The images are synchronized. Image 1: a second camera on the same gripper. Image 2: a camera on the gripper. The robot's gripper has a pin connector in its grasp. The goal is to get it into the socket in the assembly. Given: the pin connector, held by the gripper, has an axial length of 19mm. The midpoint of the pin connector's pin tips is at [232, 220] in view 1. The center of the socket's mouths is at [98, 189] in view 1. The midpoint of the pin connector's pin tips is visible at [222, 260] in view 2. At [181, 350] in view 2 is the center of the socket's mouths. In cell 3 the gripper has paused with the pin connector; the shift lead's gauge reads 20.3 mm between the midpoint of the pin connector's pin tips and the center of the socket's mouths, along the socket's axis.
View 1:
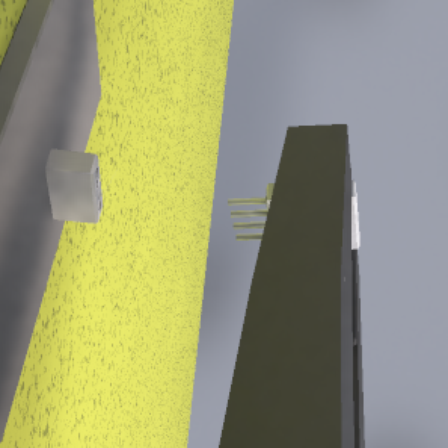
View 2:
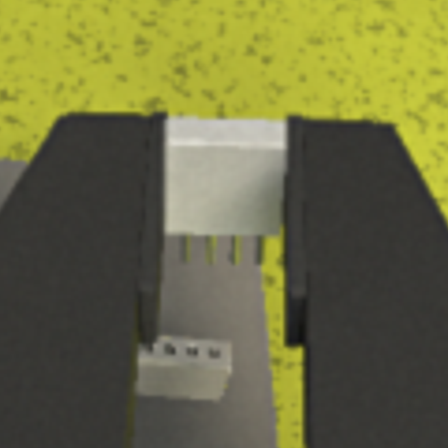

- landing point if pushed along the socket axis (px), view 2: [183, 371]
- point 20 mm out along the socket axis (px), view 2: [219, 240]
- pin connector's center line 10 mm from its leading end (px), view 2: [224, 194]
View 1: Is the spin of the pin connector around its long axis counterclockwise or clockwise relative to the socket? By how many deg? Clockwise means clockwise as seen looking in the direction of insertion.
5° clockwise
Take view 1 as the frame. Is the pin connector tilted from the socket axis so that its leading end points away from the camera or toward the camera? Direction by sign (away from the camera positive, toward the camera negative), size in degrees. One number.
8
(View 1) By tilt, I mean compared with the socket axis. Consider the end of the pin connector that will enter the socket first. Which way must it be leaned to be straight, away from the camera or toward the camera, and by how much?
Toward the camera, 8°
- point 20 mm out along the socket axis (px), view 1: [232, 204]
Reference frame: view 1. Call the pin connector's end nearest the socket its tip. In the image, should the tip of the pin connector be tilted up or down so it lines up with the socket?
up
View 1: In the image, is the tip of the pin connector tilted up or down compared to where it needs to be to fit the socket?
down
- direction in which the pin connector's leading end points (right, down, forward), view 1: [-1.00, 0.04, 0.04]
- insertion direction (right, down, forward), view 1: [-0.99, -0.11, -0.09]
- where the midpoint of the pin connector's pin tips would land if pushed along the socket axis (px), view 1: [94, 205]
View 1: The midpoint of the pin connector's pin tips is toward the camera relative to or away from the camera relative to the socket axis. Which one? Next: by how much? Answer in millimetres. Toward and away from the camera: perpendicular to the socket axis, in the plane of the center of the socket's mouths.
1.8 mm toward
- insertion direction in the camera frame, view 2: [-0.24, 0.68, 0.70]
